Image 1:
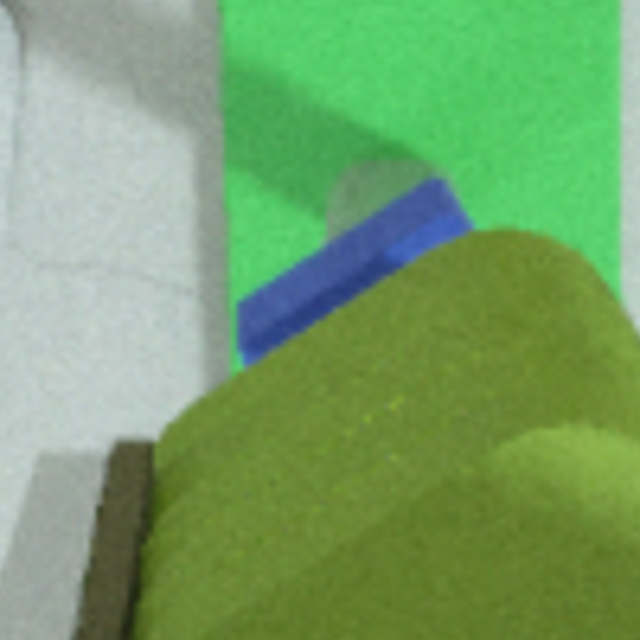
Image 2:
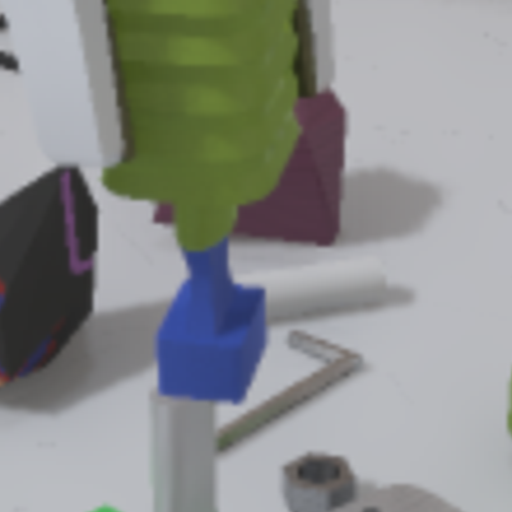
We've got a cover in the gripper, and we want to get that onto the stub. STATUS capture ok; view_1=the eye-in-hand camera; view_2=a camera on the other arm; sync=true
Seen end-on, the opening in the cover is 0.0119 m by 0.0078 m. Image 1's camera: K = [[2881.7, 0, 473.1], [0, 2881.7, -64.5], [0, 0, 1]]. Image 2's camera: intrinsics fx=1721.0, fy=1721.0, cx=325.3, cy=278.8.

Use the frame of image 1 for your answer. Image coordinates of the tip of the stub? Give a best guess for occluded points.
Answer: (384, 383)
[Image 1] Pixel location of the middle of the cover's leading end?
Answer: (385, 313)
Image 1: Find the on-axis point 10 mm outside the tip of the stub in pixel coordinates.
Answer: (382, 434)
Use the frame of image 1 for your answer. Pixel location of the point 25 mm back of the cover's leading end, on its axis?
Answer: (413, 428)
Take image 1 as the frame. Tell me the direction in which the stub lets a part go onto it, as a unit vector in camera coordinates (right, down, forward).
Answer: [-0.01, -0.20, 0.98]
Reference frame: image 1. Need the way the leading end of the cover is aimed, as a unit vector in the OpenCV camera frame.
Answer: [-0.10, -0.15, 0.98]
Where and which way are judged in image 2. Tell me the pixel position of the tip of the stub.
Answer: (182, 389)
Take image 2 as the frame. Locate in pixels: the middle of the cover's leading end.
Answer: (214, 369)
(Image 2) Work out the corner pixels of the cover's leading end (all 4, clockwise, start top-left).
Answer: (187, 335), (268, 343), (242, 405), (158, 396)
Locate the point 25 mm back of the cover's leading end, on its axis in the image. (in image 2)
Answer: (206, 229)
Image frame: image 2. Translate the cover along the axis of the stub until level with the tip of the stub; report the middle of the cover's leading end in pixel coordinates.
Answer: (215, 407)
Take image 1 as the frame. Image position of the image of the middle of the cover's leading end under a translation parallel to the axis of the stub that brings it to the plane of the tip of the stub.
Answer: (386, 283)
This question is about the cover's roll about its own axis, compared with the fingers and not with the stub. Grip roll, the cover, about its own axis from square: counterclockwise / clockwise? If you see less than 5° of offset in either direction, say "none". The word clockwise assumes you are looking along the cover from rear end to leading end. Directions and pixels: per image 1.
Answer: Counterclockwise
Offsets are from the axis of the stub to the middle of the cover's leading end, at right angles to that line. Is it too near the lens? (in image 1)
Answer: Yes
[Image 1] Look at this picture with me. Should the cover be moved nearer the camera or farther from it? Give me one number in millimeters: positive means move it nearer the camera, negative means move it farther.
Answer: -8 mm
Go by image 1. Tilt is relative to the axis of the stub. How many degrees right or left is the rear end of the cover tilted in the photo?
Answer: 4.9° right.
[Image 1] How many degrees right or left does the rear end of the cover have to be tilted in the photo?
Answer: 4.9° left.
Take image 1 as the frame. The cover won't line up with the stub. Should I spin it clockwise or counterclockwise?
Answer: Spin it 31.3° clockwise.
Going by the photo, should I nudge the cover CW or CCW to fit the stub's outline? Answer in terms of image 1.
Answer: Nudge it 31.3° CW.
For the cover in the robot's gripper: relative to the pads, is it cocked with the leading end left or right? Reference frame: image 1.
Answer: Left
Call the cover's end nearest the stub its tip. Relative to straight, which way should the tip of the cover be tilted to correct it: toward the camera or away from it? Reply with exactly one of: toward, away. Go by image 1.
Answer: toward
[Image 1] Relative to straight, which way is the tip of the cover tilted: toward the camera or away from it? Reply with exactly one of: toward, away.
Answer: away
